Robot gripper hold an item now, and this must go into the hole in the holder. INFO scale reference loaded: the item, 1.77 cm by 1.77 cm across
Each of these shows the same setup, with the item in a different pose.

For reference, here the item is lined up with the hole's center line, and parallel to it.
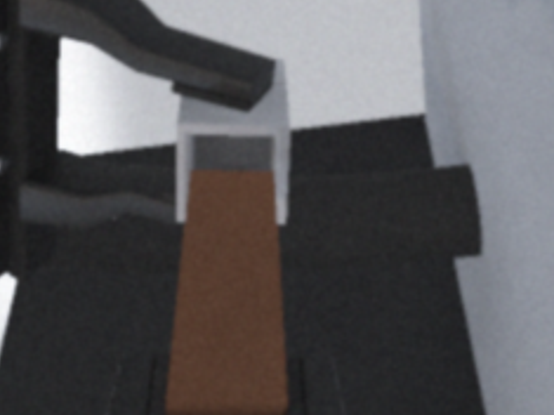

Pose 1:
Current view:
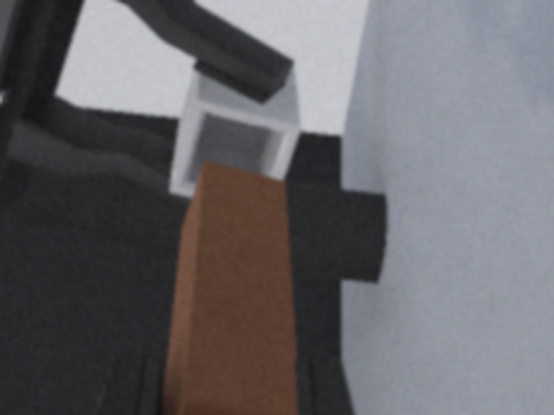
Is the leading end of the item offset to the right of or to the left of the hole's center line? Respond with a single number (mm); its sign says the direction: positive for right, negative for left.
-0.1
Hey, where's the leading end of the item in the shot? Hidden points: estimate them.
(233, 203)
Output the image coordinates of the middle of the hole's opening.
(234, 159)
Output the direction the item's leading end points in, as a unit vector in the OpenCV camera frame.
[-0.03, -0.44, 0.90]

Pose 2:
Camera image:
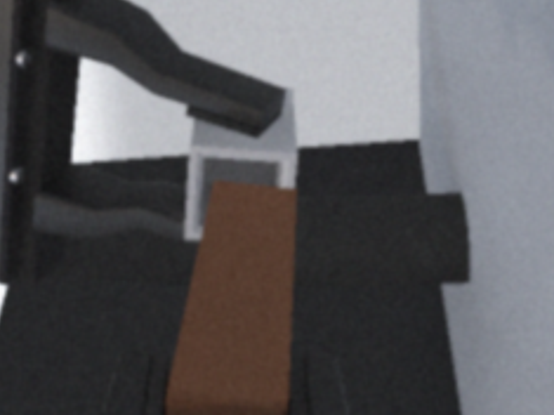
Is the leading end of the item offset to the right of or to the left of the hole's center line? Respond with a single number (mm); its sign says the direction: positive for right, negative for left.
+2.8
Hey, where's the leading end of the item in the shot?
(251, 219)
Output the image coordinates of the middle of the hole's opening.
(240, 197)
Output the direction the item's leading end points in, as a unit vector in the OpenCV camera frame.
[0.03, -0.37, 0.93]

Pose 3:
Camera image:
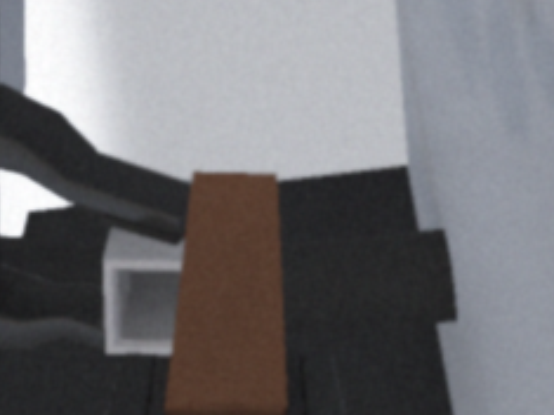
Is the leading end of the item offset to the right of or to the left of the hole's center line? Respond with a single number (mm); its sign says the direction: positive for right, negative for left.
+14.3
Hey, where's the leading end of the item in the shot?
(234, 207)
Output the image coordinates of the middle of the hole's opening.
(160, 308)
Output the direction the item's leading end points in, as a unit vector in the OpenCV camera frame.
[-0.03, -0.42, 0.91]

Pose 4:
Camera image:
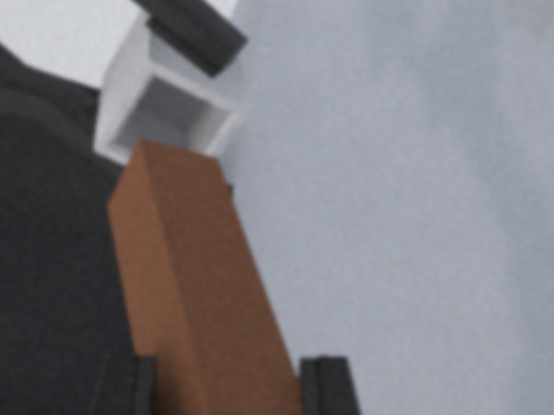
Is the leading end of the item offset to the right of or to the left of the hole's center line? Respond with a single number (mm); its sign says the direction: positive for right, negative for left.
-2.2
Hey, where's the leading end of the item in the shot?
(162, 179)
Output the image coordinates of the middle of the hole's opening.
(171, 130)
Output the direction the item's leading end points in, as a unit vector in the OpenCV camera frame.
[-0.26, -0.53, 0.81]
